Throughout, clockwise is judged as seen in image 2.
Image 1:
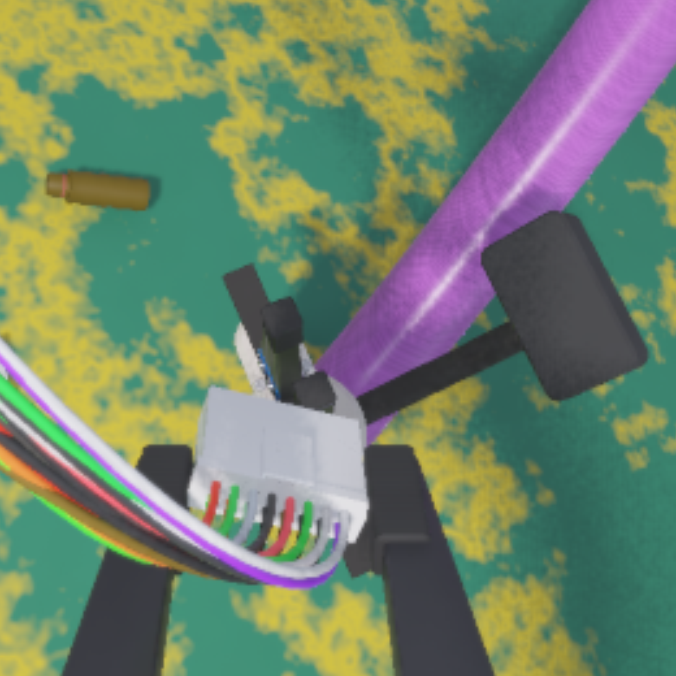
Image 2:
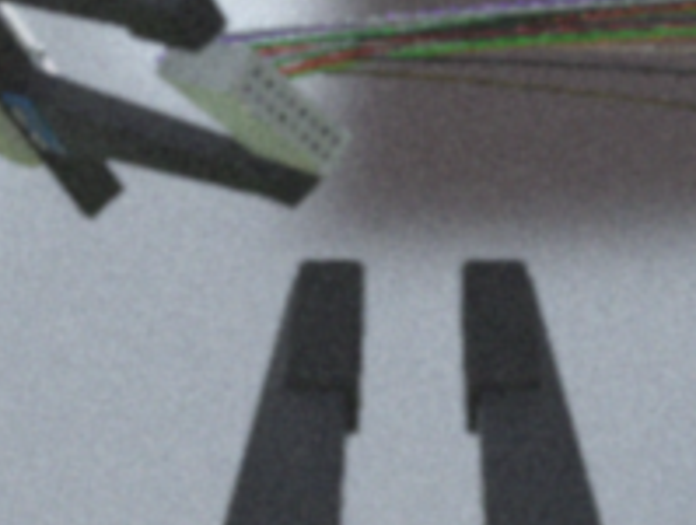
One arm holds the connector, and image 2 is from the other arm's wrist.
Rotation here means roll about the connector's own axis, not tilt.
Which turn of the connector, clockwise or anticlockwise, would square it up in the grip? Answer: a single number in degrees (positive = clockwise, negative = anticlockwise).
17
